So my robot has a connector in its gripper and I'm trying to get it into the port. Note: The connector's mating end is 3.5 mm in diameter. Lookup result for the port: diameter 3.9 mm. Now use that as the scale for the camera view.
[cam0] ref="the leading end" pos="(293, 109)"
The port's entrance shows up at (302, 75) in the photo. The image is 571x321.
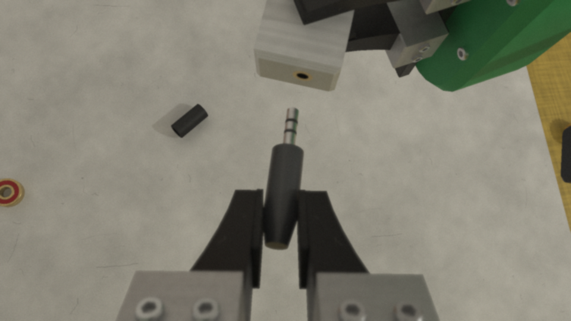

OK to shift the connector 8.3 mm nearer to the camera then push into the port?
No. That move goes the wrong way. Tilt the connector's tail end 5° to the left and 16° further from the camera, pivoting on its leading end. Move the connector 8.3 mm further from the camera. Then slide it straight in.
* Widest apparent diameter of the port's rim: 12 px
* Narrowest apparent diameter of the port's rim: 5 px
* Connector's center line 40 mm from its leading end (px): (276, 245)
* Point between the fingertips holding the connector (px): (280, 208)
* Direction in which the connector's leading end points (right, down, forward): [0.11, -0.87, 0.48]
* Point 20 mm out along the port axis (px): (288, 135)
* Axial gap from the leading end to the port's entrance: 14.6 mm
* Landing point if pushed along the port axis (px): (304, 63)
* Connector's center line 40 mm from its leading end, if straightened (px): (259, 249)
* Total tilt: 17°
